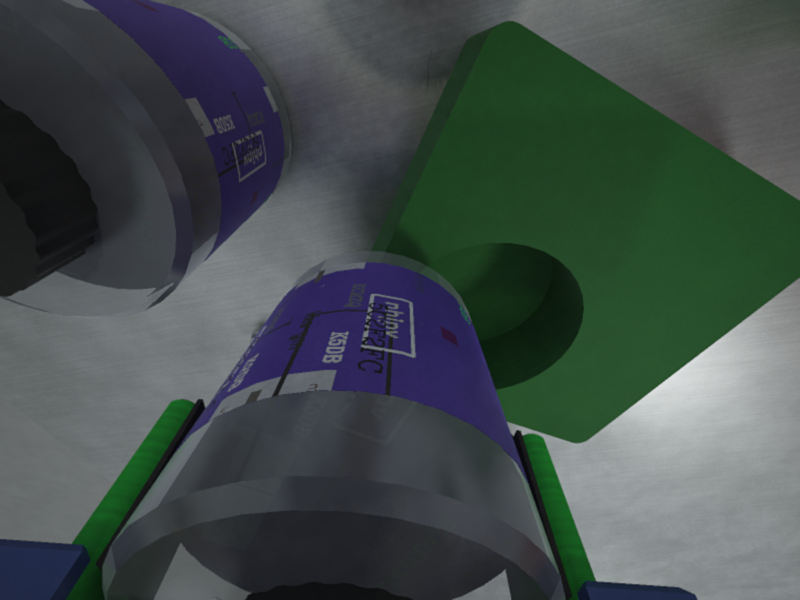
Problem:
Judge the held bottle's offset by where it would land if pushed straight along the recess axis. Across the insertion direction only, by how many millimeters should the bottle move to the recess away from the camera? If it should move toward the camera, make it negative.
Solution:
+8 mm
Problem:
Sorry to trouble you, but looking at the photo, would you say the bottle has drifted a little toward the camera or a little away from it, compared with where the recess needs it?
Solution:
toward
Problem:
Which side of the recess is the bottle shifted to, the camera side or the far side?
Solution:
The camera side, 8 mm.
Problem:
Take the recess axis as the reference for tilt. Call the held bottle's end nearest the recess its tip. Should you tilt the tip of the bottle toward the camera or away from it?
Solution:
toward
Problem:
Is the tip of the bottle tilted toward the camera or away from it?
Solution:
away
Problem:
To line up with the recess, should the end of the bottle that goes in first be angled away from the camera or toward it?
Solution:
toward
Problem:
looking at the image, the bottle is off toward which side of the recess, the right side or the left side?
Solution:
the left side
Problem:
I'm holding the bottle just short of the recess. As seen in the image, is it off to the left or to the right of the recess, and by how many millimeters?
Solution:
To the left, 36 mm
